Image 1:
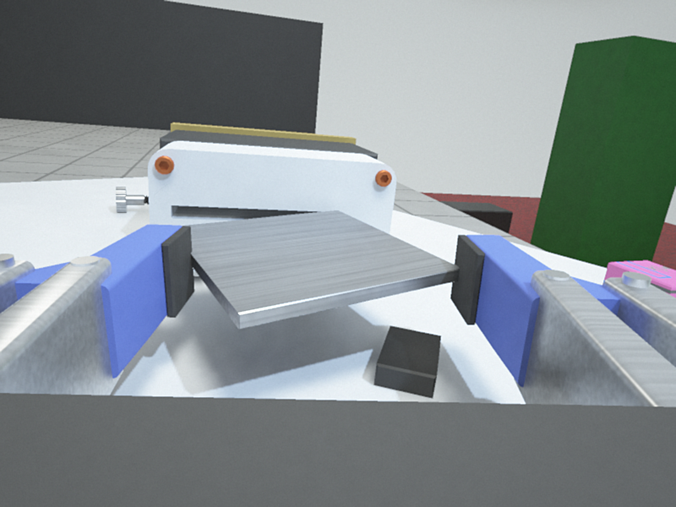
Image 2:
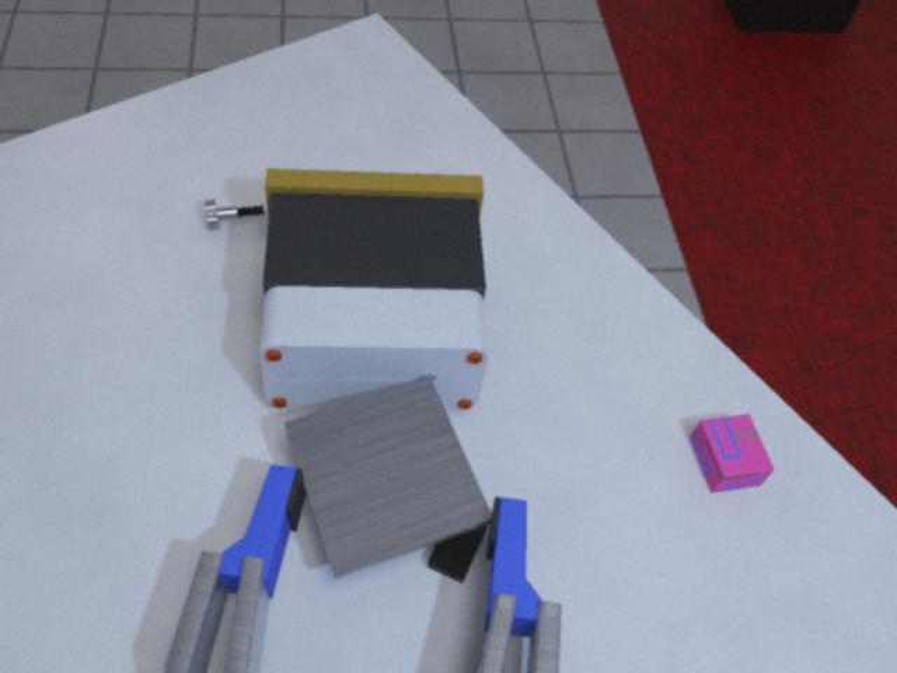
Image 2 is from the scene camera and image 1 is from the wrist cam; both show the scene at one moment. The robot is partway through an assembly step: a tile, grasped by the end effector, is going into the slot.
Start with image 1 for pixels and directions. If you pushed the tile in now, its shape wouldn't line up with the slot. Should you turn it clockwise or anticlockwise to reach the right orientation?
Turn it clockwise.
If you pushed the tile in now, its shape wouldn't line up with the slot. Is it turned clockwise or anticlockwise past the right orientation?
It's turned anticlockwise past it.
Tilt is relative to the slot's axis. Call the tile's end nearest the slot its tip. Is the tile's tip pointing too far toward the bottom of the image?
No
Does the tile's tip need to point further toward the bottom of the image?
Yes
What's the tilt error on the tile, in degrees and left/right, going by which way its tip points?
19° left
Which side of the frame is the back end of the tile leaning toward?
Right
